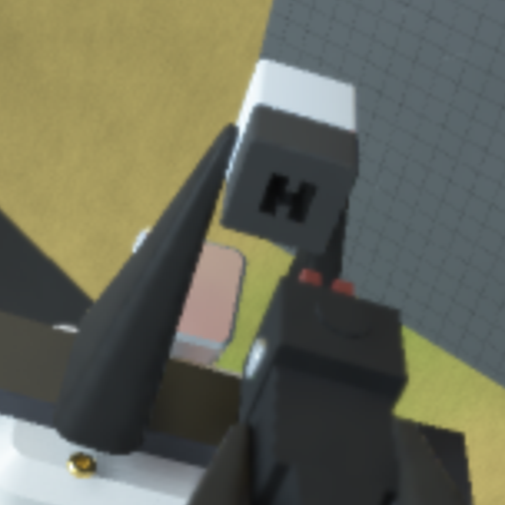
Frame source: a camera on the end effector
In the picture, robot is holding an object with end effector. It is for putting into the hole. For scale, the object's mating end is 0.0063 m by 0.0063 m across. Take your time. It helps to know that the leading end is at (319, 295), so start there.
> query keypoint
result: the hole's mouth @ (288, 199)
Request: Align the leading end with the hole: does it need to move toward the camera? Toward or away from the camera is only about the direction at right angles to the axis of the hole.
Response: no
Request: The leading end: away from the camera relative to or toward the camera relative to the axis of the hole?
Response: toward
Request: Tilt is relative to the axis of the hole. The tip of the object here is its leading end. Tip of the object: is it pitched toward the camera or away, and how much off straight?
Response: Away, 4°
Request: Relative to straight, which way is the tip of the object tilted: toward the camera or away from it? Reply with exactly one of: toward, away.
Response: away
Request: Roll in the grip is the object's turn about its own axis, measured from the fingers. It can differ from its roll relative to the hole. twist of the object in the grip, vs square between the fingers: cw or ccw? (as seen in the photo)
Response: cw
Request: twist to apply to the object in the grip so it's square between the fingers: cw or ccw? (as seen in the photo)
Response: ccw
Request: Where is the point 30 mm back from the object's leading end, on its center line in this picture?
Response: (323, 469)
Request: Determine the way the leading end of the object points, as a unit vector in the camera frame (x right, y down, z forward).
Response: [0.00, -0.51, 0.86]
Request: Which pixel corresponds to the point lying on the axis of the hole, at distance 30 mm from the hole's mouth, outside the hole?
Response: (278, 341)
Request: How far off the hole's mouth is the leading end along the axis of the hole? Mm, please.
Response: 23.7 mm
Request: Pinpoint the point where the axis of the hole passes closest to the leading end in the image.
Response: (281, 307)
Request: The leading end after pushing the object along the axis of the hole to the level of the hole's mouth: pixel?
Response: (321, 187)
